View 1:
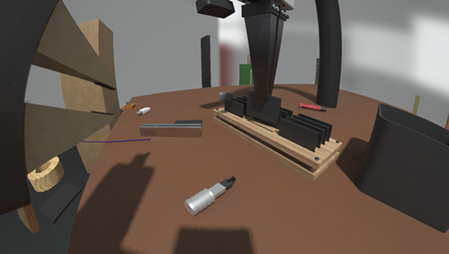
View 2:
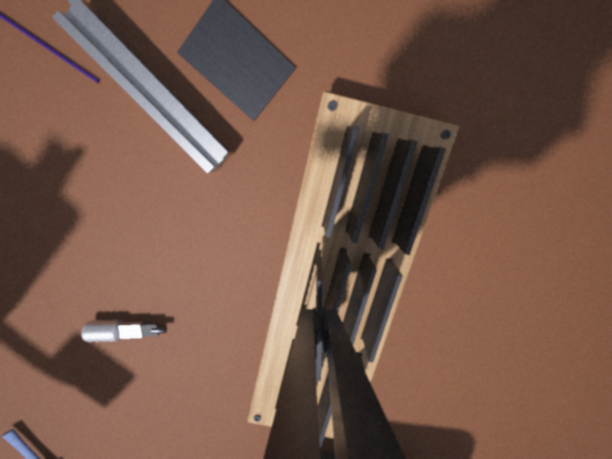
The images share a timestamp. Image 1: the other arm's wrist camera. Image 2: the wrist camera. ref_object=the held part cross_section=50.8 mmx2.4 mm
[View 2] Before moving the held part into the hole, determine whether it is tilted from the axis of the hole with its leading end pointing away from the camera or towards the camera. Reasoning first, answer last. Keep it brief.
Leading end at [318, 293]
30 mm back along its center line: [319, 327]
If it were straight, that would be at [320, 324]
The difference has a component of 2.7 px away from the camera
At about 1.98 px/mm, that's 2.7 / 1.98 = 1.4 mm
Its back end leans asin(1.4 / 30) = 3° that way, so its leading end points towards the camera
So: towards
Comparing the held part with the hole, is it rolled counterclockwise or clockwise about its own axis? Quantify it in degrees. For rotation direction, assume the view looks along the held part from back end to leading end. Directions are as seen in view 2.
13° counterclockwise
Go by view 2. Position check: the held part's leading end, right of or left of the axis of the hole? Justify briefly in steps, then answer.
Leading end at [318, 293], hole at [309, 286]
Gap along the axis ≈ 7.6 mm
Pushed straight in, it lands at [317, 287]
Its miss has a component of 7.9 px right
Scale that way ≈ 1.78 px/mm
Offset = 7.9 / 1.78 = 4.4 mm
So: right
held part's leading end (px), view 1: [261, 119]
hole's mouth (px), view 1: [258, 125]
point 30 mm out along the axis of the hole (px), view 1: [260, 103]
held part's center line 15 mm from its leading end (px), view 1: [262, 108]
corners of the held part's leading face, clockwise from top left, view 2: [316, 249], [321, 249], [319, 333], [315, 333]
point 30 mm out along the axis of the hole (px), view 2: [310, 314]
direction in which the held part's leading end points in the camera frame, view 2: [0.02, -0.31, 0.95]
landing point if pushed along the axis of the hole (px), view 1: [261, 124]
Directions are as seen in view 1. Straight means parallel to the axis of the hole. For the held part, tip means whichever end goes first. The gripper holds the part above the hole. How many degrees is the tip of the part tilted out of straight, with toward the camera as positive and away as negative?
-2°
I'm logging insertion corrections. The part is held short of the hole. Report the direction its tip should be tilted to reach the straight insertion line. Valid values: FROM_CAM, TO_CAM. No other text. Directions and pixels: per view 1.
TO_CAM
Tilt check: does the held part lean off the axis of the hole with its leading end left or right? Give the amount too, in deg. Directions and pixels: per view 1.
2° left
